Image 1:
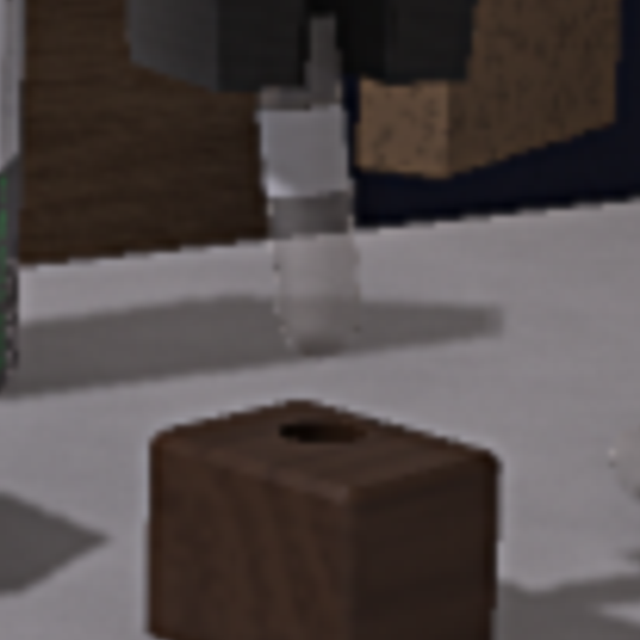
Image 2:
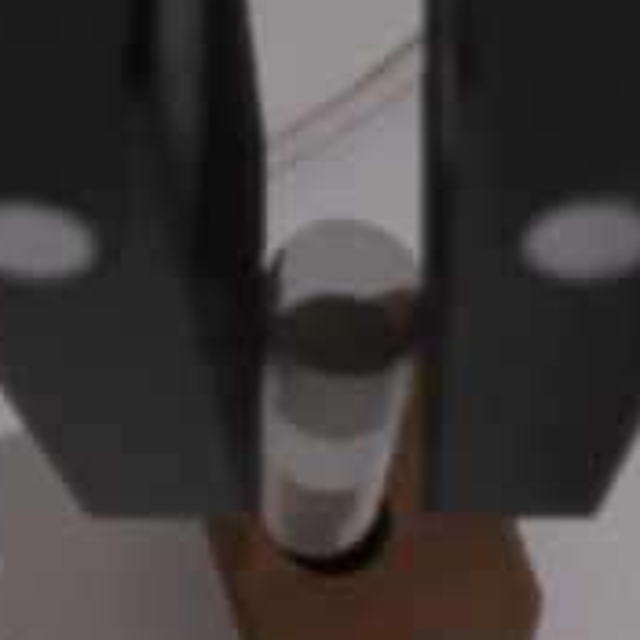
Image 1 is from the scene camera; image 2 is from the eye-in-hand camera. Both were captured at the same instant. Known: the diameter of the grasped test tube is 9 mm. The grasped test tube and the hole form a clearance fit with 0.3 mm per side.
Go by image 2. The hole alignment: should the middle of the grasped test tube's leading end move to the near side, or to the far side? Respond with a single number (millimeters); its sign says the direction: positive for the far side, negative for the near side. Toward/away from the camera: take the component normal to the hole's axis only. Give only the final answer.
+2

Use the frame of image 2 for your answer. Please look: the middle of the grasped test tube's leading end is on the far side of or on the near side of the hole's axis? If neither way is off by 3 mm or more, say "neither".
neither

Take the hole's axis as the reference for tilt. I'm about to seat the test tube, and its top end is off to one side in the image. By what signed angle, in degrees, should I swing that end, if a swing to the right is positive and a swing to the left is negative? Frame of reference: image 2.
-5°

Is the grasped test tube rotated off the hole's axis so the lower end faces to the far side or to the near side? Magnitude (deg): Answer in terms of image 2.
6 deg to the far side

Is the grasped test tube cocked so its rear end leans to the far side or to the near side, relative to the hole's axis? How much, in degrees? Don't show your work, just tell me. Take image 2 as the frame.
6 deg to the near side
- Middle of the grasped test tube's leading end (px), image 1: (323, 357)
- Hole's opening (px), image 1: (322, 432)
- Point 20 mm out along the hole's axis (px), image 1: (328, 252)
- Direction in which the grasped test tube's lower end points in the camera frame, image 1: [0.09, 0.99, 0.12]
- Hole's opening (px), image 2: (333, 521)
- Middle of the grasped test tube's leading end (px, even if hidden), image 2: (314, 511)
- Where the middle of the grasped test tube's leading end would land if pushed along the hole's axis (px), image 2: (319, 549)
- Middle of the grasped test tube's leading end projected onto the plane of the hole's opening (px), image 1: (321, 426)

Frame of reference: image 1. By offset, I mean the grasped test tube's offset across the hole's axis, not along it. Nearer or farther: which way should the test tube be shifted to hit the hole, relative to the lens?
Nearer
